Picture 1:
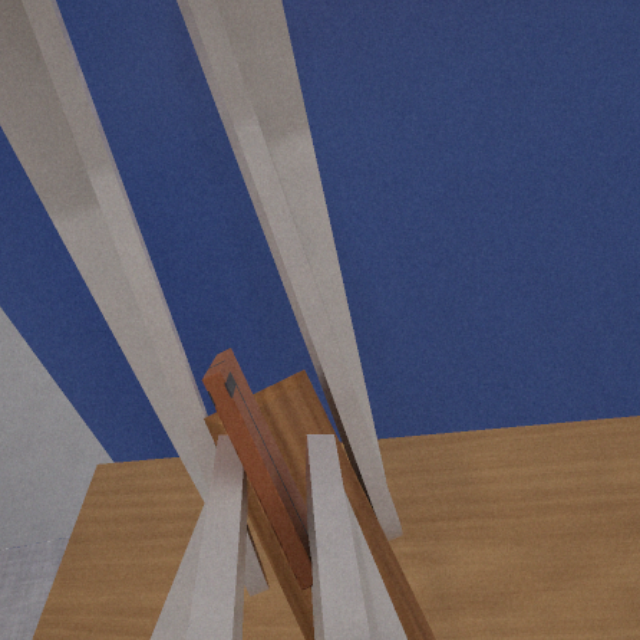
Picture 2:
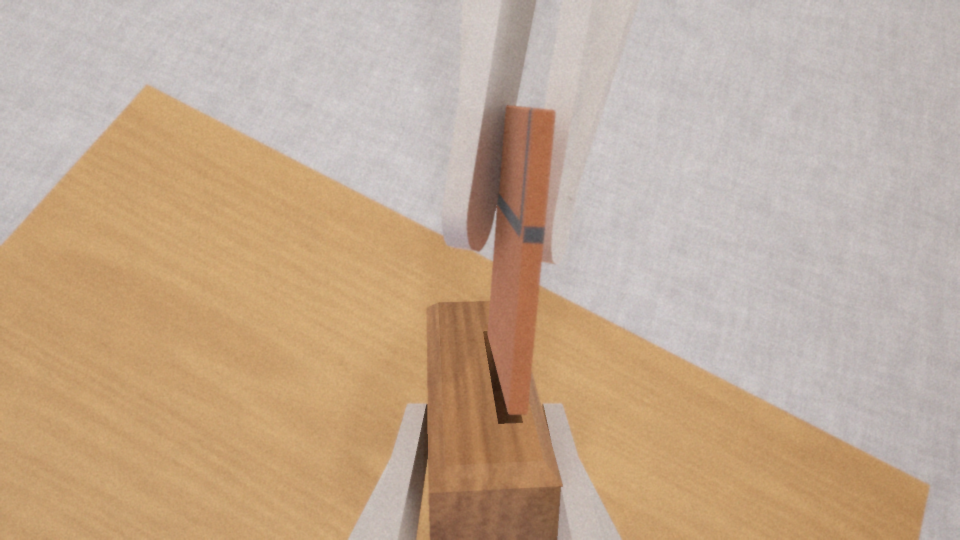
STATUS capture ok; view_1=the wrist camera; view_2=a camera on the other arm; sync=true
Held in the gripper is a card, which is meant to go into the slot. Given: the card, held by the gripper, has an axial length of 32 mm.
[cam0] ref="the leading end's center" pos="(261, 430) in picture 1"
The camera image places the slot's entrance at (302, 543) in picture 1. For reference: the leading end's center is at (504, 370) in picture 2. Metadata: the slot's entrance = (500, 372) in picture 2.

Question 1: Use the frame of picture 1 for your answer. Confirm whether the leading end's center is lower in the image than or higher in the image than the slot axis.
higher

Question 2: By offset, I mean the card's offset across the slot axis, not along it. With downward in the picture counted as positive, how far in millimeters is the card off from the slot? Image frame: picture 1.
-16.0 mm

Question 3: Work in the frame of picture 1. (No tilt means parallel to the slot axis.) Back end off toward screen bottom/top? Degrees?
Toward screen bottom, 11°

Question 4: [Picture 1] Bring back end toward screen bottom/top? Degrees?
Toward screen top, 11°

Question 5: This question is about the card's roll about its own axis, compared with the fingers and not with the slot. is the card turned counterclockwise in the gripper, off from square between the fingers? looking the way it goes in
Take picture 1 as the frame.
yes

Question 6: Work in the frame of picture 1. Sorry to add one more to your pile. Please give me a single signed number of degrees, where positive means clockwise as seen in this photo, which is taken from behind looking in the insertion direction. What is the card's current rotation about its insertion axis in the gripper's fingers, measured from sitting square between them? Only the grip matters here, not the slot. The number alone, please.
-25

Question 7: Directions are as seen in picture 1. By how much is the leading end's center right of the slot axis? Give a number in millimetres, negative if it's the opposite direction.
-5.9

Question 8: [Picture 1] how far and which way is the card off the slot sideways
5.9 mm left

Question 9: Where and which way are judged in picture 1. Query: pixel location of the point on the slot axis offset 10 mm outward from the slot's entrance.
(304, 550)

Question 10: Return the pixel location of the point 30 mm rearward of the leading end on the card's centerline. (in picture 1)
(261, 477)

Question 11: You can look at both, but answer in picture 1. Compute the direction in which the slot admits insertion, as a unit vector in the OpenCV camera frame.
[0.00, 0.20, 0.98]

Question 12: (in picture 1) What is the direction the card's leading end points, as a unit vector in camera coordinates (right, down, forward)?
[-0.02, 0.02, 1.00]

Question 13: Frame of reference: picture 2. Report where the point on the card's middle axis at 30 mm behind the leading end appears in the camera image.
(524, 125)

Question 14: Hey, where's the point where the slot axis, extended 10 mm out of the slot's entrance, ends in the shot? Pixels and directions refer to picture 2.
(502, 316)

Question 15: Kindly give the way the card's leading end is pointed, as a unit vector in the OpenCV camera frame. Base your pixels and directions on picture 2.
[-0.07, 0.96, 0.27]

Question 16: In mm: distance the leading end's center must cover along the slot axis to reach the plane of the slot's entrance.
11.8 mm

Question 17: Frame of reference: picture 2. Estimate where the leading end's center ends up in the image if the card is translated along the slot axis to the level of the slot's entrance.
(502, 444)

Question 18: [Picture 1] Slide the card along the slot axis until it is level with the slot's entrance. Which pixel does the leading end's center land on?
(262, 432)
